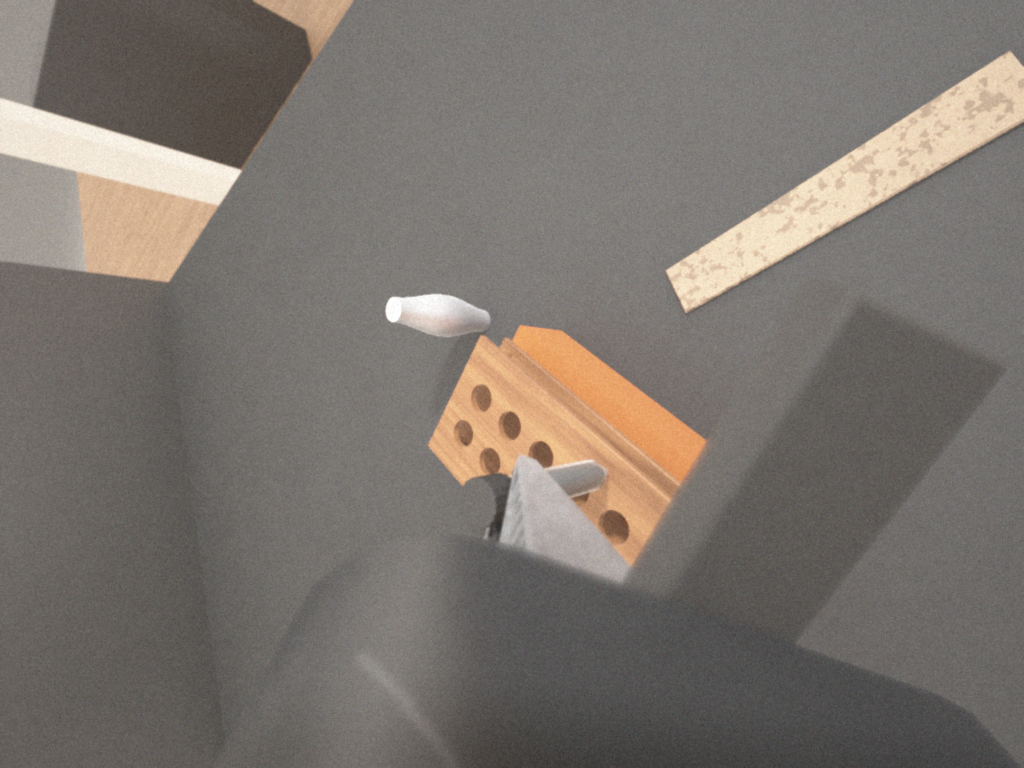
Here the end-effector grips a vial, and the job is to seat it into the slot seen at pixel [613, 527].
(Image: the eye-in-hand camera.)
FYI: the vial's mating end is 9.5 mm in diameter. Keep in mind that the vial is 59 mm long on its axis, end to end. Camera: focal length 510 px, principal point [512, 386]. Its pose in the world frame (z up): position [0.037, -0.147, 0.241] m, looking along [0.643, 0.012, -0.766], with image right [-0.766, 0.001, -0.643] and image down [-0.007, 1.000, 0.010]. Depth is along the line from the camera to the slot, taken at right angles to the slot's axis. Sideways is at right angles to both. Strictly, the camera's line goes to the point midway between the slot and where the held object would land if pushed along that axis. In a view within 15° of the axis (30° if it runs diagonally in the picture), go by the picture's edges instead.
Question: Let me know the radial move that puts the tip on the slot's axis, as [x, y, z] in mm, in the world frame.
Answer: [-2.2, 17.8, 0.0]

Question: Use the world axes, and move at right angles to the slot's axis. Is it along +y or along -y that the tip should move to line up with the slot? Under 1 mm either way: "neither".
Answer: +y

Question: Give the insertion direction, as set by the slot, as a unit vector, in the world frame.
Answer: [0.00, 0.00, -1.00]

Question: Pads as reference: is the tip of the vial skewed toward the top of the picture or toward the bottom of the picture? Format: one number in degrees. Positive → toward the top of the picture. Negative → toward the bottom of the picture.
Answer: 0

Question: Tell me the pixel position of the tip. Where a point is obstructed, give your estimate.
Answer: [604, 472]

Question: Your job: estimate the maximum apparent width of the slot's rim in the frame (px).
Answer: 37 px

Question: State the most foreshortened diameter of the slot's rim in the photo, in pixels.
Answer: 29 px

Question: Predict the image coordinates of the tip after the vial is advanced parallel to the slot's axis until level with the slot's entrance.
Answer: [607, 471]

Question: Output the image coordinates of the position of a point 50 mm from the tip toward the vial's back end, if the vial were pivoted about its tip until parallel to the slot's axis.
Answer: [501, 500]

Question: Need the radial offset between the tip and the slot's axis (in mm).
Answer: 18 mm
